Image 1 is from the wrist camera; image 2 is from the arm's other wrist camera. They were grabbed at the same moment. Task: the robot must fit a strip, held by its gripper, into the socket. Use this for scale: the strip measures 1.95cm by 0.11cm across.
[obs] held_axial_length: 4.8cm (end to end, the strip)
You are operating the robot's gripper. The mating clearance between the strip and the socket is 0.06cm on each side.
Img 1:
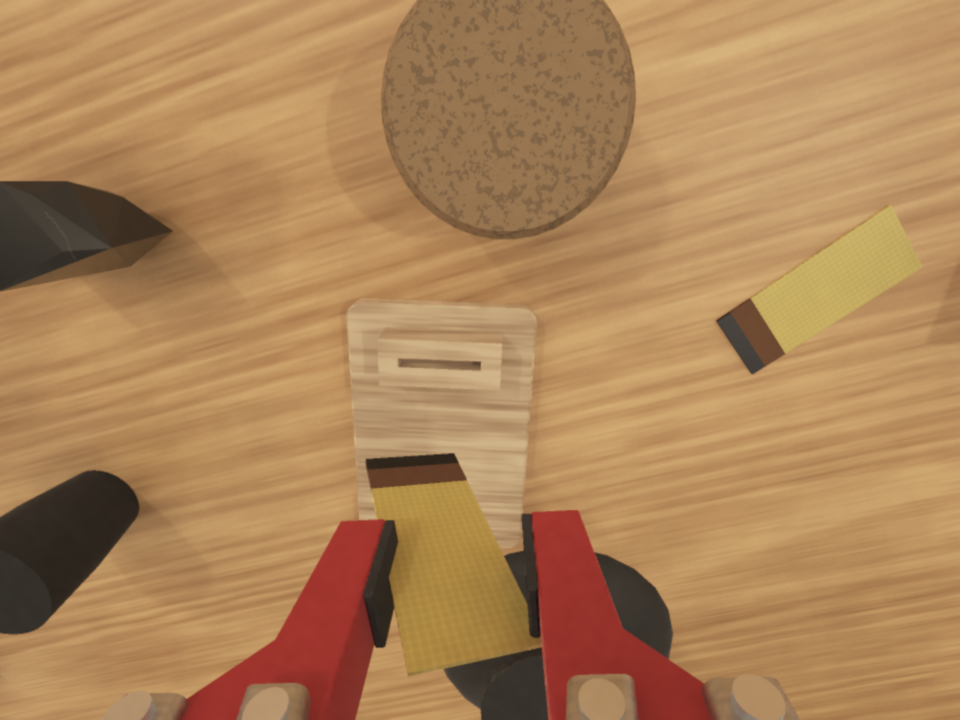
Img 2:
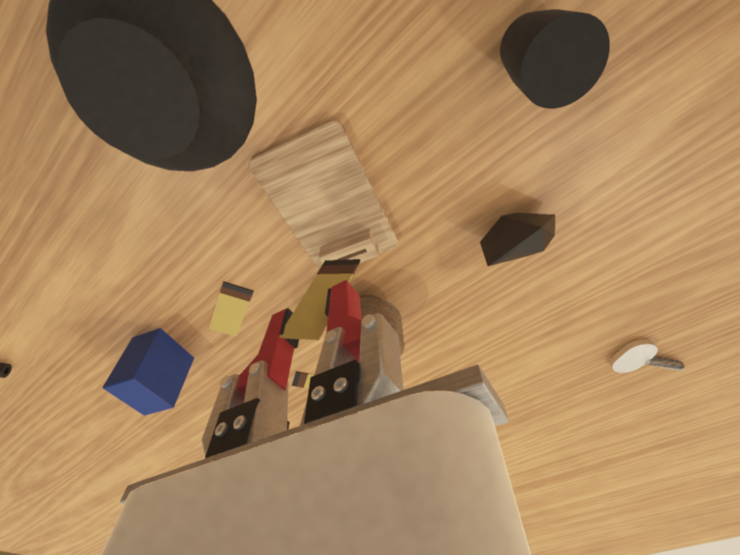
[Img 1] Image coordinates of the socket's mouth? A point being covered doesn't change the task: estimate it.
[439, 365]

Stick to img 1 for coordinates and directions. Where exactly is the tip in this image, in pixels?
[411, 457]

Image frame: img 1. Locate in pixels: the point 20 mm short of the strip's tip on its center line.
[432, 519]

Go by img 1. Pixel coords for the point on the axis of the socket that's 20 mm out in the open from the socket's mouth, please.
[429, 398]

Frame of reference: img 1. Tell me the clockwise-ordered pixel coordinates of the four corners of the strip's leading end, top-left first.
[365, 458], [454, 452], [453, 457], [365, 463]

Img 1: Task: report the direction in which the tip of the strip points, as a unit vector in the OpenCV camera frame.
[-0.31, -0.39, 0.87]

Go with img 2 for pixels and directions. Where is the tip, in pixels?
[342, 260]

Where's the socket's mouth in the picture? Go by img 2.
[348, 256]

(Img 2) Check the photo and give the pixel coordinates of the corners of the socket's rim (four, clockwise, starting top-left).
[331, 261], [365, 248], [366, 252], [333, 264]

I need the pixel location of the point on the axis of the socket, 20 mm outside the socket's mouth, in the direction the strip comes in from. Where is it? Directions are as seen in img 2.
[347, 280]

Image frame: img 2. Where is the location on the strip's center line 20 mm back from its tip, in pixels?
[326, 289]

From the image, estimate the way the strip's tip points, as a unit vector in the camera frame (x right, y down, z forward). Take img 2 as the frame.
[0.32, -0.68, 0.66]

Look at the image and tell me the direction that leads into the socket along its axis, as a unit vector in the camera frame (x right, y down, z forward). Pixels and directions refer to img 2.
[-0.02, -0.65, 0.76]

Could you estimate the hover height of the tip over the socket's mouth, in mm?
21.5

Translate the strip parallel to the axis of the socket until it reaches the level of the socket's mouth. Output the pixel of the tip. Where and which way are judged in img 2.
[344, 235]

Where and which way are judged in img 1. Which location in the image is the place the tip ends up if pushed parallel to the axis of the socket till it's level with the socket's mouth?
[424, 413]

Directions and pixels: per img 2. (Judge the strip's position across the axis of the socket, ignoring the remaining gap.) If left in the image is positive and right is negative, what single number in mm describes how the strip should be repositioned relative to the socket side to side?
-3.2 mm

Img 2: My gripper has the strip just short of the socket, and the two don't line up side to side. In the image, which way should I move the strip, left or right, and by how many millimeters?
Right, 3.2 mm

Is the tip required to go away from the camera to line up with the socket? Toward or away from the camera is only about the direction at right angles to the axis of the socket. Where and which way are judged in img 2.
Yes

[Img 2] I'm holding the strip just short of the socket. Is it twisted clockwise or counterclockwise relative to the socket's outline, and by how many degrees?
Clockwise, 6 degrees.

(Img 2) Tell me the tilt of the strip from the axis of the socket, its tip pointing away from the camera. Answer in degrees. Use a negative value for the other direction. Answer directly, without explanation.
-7

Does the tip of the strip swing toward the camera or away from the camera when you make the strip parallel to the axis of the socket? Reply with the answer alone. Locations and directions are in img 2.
Away

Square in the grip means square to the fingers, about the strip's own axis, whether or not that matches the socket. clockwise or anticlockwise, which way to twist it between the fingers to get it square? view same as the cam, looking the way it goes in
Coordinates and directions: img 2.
anticlockwise

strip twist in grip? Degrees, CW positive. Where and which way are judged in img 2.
+13°
